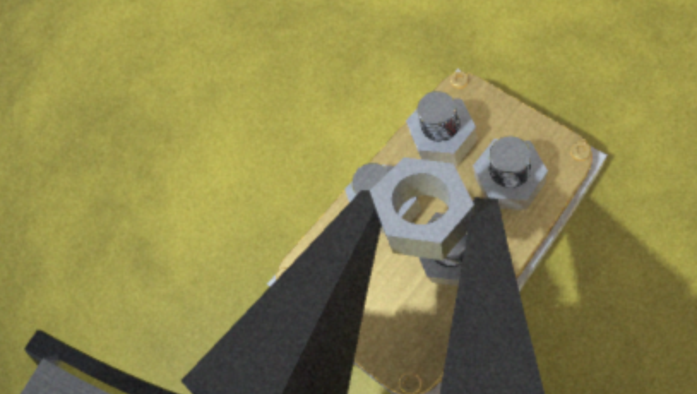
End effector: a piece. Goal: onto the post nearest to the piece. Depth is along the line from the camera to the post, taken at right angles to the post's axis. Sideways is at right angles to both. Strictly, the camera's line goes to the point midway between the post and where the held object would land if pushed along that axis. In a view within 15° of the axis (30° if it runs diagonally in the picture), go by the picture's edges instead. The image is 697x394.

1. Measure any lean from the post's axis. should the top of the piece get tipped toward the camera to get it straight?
yes
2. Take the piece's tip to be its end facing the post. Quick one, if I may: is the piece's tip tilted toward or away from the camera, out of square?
Toward
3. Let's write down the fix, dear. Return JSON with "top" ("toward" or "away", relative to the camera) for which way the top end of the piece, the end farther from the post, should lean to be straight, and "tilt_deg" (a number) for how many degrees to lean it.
{"top": "toward", "tilt_deg": 6}
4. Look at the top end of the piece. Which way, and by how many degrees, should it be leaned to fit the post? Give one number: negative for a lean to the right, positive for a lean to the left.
+8°
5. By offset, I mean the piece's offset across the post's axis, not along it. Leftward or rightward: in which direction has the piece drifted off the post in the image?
Leftward
